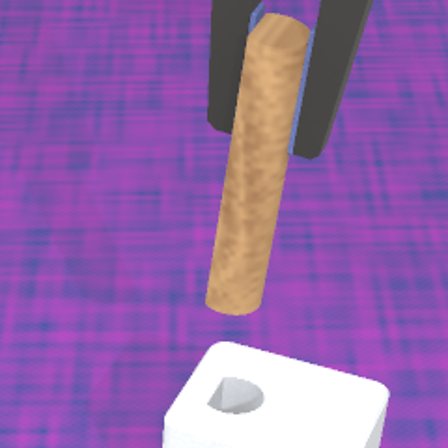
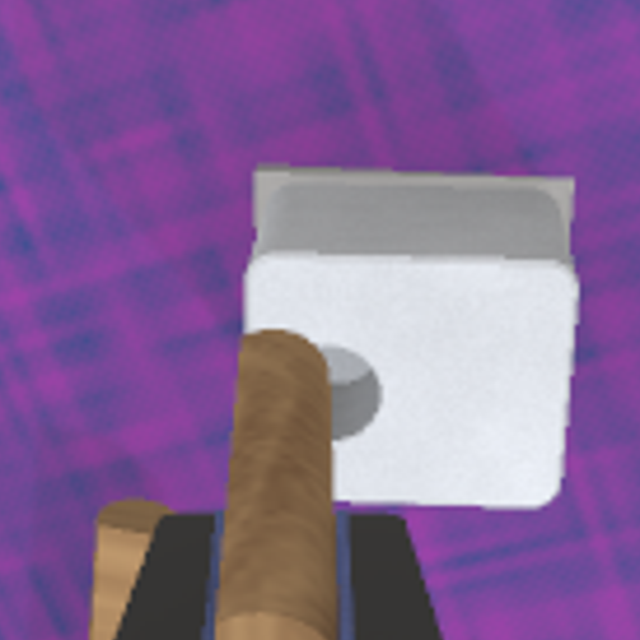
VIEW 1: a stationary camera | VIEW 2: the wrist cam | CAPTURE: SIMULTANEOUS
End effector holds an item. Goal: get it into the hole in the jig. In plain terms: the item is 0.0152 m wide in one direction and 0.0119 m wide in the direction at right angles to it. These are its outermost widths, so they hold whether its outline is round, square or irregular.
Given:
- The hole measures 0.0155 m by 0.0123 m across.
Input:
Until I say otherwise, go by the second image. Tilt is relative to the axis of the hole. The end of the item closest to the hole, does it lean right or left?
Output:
It leans left.

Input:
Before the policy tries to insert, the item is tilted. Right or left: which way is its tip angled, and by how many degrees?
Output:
Left, 4 degrees

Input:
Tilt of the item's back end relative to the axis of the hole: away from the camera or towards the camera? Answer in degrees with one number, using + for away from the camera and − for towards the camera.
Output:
1

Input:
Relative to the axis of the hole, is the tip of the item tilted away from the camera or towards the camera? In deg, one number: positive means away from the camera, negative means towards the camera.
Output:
-1

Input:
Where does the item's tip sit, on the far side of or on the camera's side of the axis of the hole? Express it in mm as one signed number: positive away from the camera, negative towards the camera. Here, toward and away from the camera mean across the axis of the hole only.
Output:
-10

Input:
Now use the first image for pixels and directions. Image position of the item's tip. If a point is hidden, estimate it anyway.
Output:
(230, 296)

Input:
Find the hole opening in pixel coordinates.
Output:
(232, 394)

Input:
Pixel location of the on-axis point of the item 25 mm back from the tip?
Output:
(246, 205)

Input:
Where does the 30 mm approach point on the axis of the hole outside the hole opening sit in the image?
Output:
(244, 287)

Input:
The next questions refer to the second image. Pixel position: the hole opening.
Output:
(328, 395)

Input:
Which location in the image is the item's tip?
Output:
(273, 380)

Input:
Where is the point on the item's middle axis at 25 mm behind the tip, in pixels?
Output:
(270, 469)

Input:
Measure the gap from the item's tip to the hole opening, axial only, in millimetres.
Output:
20 mm

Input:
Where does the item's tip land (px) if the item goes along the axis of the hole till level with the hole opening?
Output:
(285, 325)

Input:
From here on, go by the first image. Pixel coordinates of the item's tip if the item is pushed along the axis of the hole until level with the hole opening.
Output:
(223, 364)
